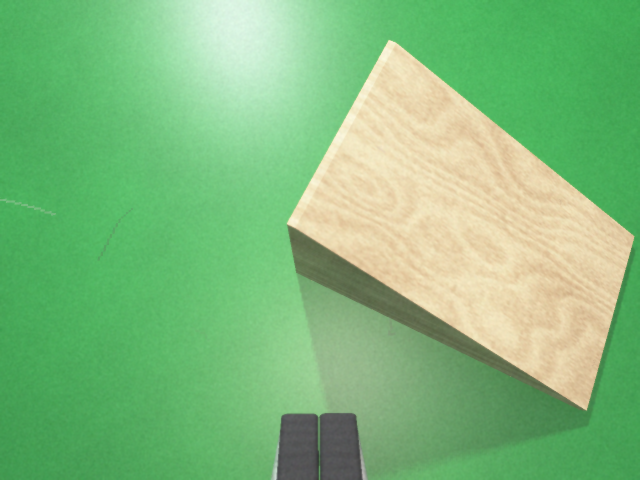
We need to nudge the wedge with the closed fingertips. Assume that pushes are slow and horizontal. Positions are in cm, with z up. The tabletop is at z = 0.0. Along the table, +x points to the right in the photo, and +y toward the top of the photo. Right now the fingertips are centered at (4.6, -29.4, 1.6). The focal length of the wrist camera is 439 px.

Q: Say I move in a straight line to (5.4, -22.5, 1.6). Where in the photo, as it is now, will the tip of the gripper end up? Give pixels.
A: (348, 176)

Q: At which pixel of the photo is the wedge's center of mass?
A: (437, 222)

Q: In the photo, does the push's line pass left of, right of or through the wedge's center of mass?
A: Left of it

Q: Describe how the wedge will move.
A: It slides, and turns clockwise by about 35° (seen from above).

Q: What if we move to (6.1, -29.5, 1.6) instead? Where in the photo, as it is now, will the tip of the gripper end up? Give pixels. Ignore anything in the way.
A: (382, 442)

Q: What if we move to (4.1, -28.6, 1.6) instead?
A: (296, 401)
